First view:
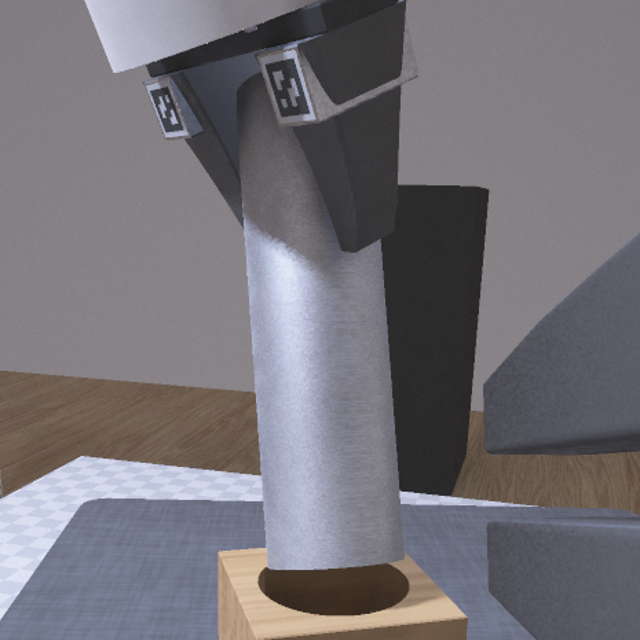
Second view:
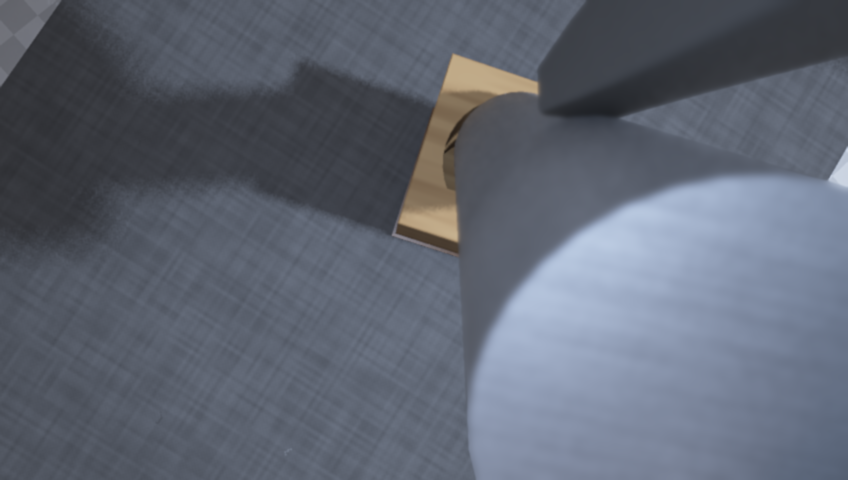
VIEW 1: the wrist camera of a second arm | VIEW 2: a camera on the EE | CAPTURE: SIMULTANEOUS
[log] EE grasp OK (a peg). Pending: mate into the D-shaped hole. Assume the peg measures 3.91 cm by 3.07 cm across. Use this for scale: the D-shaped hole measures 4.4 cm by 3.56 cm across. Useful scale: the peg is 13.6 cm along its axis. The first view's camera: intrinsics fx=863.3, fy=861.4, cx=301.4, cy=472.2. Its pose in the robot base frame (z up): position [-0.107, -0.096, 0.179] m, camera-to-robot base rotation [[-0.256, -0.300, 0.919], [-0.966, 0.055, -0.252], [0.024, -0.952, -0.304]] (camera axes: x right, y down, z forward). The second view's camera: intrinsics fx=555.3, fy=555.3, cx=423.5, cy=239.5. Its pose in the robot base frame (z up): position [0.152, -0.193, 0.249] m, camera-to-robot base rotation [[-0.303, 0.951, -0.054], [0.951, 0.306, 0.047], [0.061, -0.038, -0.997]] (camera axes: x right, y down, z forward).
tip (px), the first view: (336, 562)
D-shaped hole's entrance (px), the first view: (333, 581)
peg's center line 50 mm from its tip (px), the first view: (323, 389)
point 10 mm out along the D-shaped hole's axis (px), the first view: (334, 549)
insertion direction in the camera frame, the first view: [-0.02, 0.95, 0.30]
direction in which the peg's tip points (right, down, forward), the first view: [0.07, 1.00, -0.03]
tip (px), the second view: (516, 156)
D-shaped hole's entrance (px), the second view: (510, 165)
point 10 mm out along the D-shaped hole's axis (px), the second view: (517, 159)
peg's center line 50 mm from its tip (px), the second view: (542, 190)
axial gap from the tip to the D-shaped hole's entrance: 6.5 mm
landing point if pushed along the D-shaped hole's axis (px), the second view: (511, 160)
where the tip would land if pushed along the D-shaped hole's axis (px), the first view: (335, 583)
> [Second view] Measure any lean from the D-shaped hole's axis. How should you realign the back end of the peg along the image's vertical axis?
Tilt it up
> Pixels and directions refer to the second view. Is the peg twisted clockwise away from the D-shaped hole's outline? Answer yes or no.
No
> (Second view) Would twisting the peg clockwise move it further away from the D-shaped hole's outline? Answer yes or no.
No
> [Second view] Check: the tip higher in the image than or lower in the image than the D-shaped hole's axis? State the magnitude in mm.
higher, 1.6 mm
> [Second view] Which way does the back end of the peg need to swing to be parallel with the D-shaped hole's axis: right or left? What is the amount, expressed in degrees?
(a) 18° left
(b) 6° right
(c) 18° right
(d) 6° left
b
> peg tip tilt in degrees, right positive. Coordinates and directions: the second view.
6
